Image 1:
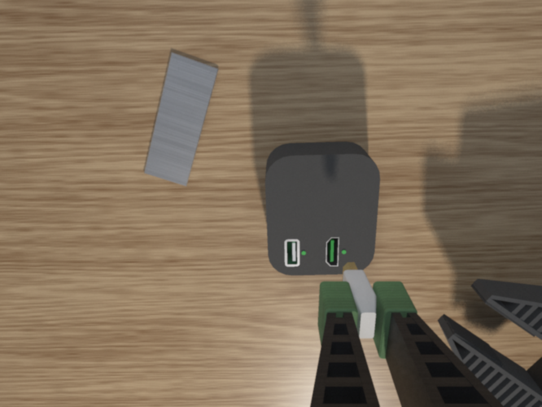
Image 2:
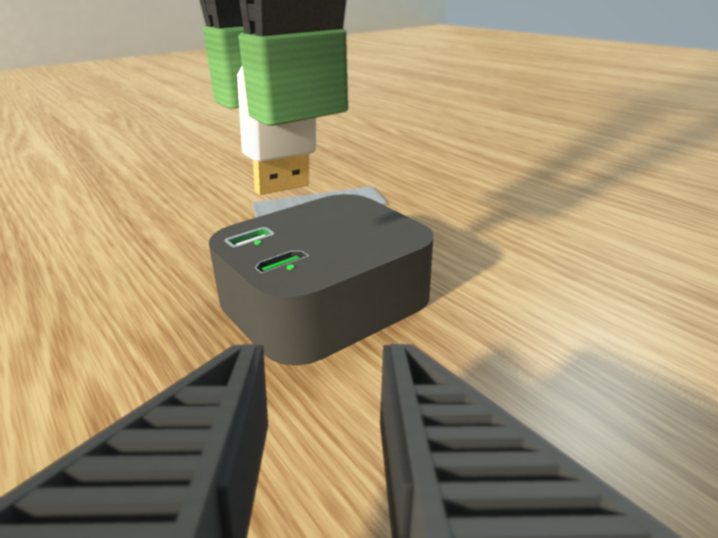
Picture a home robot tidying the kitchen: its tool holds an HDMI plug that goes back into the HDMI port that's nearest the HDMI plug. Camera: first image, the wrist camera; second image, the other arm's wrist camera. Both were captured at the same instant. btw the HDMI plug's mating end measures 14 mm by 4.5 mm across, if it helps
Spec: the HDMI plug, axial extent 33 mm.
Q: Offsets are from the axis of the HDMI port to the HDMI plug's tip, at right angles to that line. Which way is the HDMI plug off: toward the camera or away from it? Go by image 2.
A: Toward the camera, 2.7 mm.

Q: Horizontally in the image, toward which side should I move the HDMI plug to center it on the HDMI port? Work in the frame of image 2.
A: The left.

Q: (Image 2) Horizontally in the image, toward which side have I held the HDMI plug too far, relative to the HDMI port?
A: The right.

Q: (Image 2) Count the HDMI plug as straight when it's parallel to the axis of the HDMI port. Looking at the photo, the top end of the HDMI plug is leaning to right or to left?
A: right

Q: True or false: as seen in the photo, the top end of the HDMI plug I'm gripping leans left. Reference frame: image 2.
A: False

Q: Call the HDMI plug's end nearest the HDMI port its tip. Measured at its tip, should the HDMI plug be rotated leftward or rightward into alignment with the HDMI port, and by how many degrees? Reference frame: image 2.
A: Rightward, 4°
